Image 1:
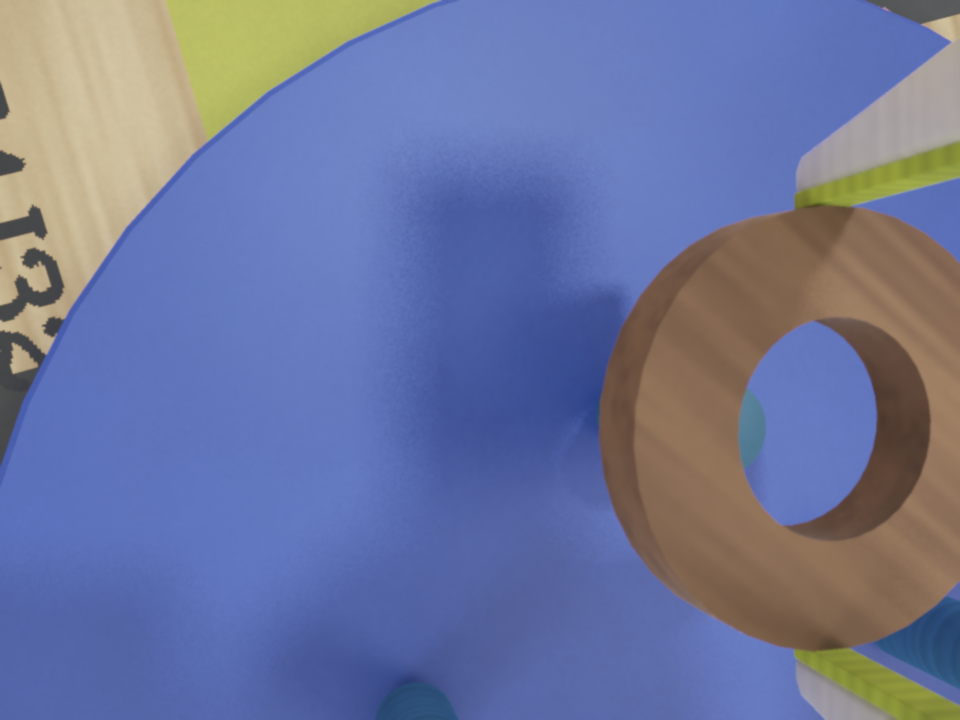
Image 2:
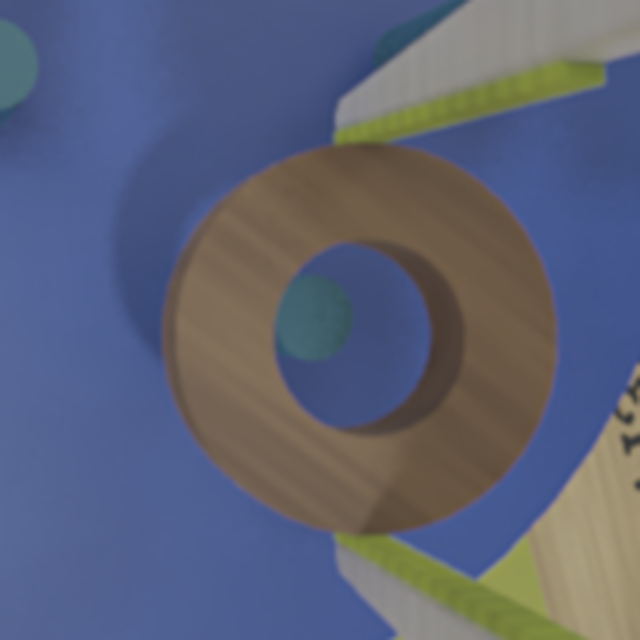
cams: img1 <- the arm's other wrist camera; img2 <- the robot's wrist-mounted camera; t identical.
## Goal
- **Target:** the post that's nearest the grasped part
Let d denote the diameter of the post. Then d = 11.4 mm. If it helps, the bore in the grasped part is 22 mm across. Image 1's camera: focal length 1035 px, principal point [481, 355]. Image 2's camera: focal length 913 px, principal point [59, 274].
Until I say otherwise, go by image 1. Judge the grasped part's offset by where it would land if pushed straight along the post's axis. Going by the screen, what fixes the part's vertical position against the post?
Bring it lower

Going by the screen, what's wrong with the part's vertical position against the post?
It's high

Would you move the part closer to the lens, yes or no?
Yes

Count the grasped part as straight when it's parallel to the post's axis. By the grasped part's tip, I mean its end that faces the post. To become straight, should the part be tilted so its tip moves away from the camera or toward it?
It should be tilted so its tip moves away from the camera.

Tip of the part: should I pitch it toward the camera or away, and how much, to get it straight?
Away, 7°

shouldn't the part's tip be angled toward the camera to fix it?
no
